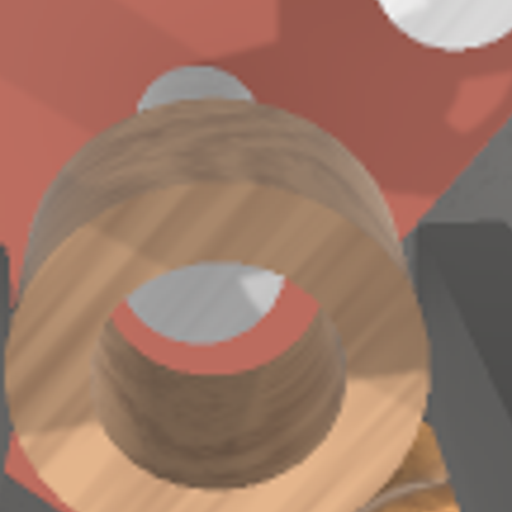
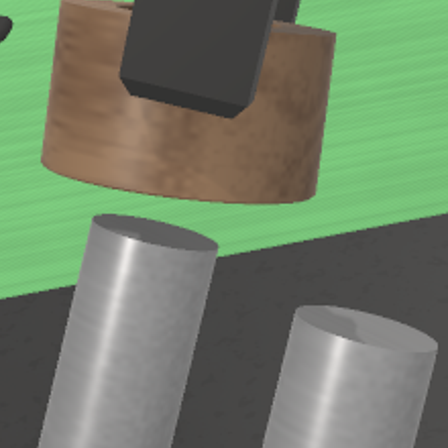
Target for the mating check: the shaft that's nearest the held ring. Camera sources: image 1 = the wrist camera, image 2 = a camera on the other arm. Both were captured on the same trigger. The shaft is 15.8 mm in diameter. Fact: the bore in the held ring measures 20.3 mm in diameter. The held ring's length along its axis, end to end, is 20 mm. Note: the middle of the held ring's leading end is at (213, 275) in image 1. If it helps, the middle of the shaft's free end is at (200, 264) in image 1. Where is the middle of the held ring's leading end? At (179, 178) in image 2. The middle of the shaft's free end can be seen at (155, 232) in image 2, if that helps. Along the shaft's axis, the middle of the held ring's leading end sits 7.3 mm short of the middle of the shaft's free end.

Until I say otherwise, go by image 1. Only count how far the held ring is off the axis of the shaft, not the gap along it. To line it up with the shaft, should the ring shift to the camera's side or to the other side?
the other side
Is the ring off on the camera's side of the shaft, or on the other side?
the camera's side
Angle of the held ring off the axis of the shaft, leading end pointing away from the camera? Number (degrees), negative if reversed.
-6
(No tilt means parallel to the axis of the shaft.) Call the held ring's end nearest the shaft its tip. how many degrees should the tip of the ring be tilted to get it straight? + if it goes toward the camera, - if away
-6°
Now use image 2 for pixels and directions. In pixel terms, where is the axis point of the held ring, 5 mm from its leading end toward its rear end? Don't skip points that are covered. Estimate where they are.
(184, 137)
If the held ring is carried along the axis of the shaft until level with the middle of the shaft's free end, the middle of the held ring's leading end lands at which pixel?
(165, 236)
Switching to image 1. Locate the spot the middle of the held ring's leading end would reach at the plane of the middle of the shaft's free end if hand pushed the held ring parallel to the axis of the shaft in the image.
(212, 250)
